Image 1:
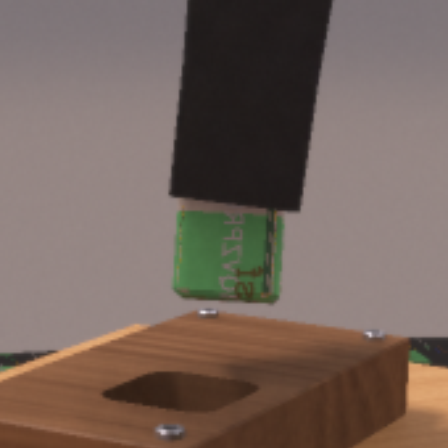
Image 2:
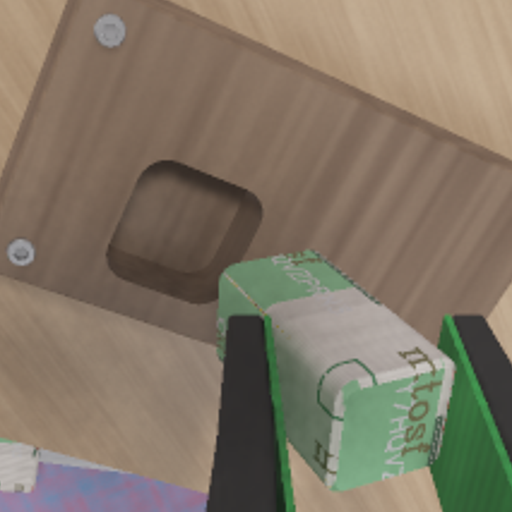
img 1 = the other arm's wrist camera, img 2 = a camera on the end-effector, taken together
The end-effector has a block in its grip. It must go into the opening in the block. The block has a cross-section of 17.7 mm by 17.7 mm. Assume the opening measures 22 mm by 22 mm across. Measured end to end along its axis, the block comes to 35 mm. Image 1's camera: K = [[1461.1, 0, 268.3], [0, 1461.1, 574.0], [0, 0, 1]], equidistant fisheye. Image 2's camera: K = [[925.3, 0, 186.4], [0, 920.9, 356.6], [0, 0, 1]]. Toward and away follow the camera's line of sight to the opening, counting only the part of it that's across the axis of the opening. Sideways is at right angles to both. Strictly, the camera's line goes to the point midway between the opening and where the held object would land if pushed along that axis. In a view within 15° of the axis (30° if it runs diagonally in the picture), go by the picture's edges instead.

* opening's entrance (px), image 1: (181, 390)
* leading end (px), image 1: (226, 299)
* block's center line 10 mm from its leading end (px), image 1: (230, 241)
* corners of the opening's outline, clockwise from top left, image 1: (90, 396), (159, 368), (269, 385), (206, 415)
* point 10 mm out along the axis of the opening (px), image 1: (181, 332)
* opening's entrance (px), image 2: (184, 235)
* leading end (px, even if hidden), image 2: (266, 305)
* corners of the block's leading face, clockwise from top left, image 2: (222, 268), (315, 250), (307, 338), (219, 358)
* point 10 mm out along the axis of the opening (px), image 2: (194, 261)
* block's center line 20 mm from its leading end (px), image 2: (332, 369)
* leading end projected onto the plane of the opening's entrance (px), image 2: (248, 268)
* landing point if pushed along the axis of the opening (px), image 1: (225, 375)
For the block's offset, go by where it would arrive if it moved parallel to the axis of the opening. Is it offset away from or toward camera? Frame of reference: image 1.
Away
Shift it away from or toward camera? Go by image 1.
Toward
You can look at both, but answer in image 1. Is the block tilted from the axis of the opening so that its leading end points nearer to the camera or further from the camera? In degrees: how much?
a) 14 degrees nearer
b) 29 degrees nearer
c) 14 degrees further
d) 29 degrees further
a
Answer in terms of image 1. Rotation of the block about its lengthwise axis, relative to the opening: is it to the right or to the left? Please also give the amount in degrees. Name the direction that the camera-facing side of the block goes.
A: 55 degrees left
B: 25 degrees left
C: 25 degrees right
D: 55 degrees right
C
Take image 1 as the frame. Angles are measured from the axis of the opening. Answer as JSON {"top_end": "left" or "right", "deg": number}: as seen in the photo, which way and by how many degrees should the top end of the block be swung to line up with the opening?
{"top_end": "left", "deg": 3}
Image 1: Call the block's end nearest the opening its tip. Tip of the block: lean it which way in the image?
Right
